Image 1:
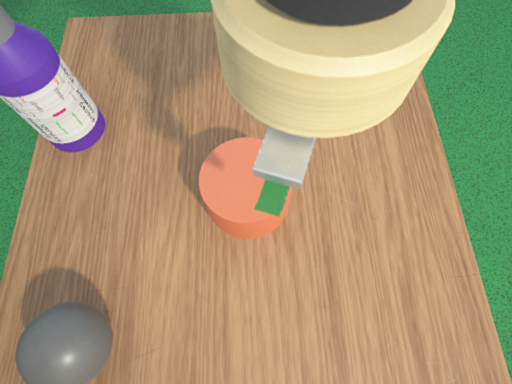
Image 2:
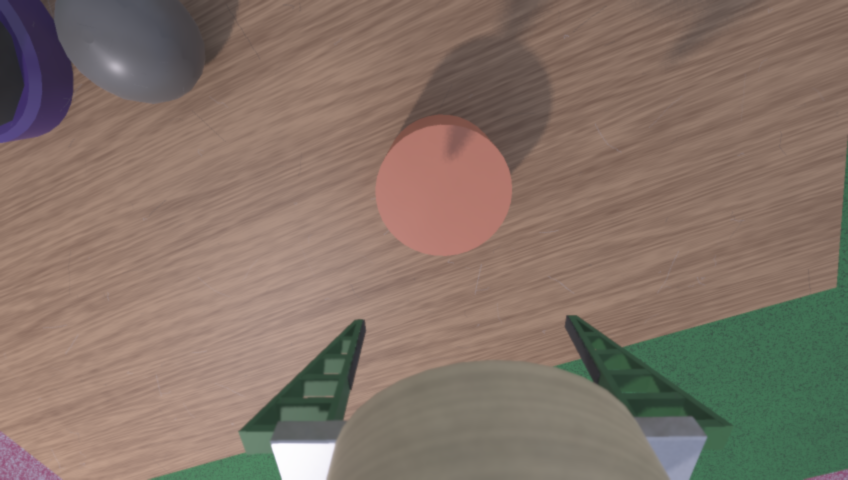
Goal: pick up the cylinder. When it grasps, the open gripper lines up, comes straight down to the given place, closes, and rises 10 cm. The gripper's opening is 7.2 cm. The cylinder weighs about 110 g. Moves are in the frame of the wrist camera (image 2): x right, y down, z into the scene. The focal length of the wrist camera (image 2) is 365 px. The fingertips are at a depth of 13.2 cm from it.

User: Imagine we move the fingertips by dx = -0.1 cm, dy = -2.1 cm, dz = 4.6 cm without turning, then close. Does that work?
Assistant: No.

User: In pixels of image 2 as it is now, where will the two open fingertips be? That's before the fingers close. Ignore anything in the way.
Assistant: (377, 261) and (525, 257)

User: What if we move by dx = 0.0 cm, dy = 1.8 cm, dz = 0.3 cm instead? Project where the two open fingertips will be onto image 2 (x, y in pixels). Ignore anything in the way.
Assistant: (366, 370) and (562, 367)

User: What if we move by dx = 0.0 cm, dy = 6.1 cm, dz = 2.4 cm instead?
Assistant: (374, 455) and (543, 453)

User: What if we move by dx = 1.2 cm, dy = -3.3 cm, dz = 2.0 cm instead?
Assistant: (401, 234) and (575, 229)

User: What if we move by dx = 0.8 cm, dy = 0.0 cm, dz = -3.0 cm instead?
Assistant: (378, 349) and (637, 345)

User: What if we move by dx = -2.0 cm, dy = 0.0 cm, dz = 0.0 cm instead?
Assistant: (311, 324) and (509, 320)

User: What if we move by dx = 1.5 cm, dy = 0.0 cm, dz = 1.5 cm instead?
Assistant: (407, 316) and (587, 312)
